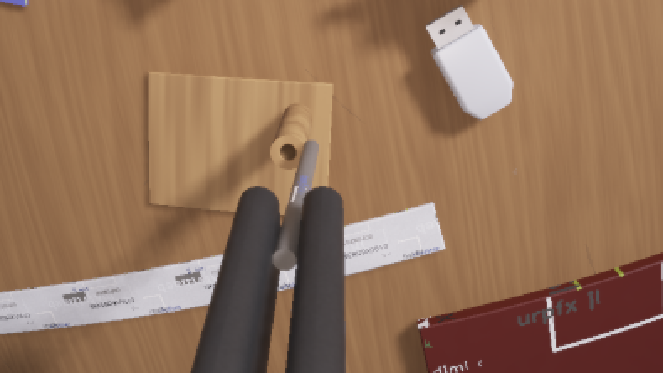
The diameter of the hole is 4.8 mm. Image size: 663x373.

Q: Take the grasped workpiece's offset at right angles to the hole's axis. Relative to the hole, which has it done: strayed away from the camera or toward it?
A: toward
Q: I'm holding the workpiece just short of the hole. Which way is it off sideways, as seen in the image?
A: Right.
